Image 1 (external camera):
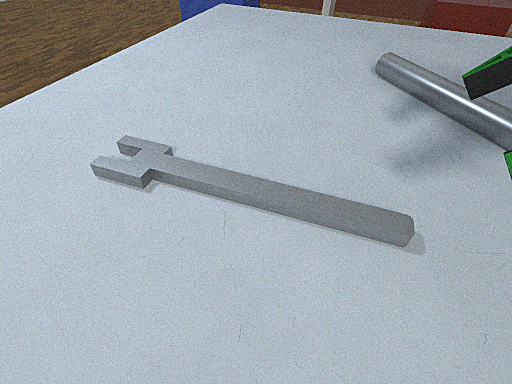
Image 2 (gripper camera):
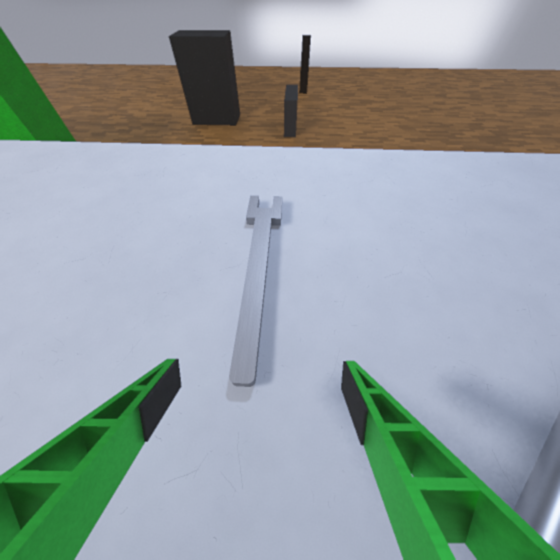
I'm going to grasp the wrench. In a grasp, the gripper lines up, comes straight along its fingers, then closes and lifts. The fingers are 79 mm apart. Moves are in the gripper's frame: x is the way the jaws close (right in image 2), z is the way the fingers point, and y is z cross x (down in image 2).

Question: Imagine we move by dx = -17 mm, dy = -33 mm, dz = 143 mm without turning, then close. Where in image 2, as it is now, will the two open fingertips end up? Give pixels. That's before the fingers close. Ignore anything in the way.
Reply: (218, 259) and (293, 259)

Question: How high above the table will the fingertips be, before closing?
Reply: 12 mm

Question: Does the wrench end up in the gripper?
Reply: Yes

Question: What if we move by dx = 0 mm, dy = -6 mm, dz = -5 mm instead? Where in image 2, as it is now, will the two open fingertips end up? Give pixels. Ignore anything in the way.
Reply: (174, 369) and (345, 371)

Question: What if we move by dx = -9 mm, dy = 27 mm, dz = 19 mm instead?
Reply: (183, 392) and (316, 394)

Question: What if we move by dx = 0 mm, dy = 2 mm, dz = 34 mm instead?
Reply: (203, 341) and (328, 343)
